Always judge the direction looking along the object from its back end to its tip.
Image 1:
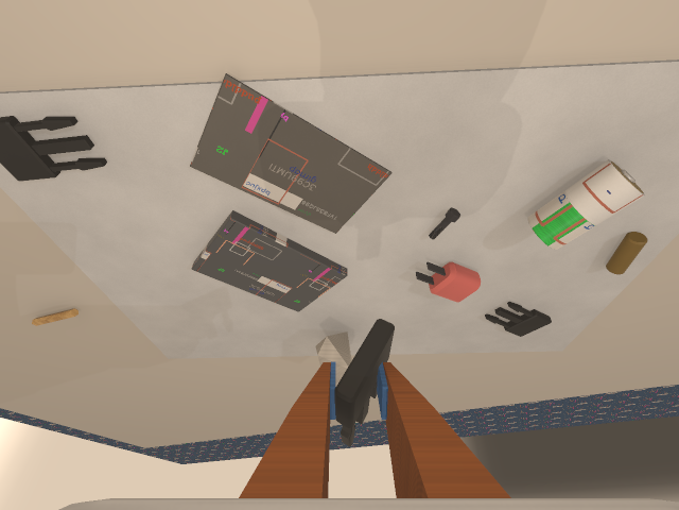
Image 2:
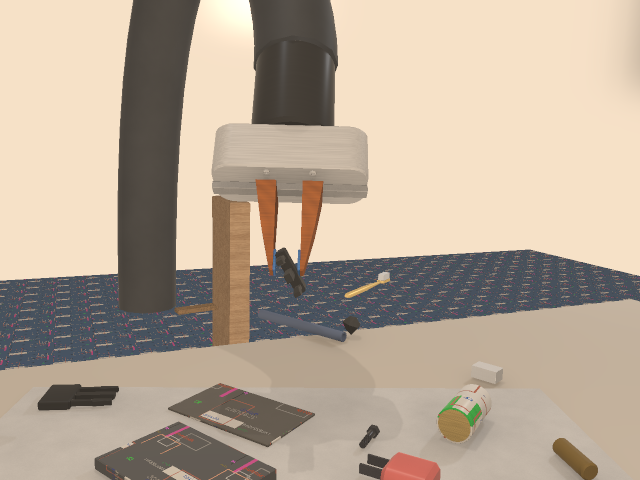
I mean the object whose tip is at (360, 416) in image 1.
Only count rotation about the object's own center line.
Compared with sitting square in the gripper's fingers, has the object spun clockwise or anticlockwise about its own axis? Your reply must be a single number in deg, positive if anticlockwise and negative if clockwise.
-30.1
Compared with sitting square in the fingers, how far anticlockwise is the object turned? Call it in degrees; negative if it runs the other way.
-30.1
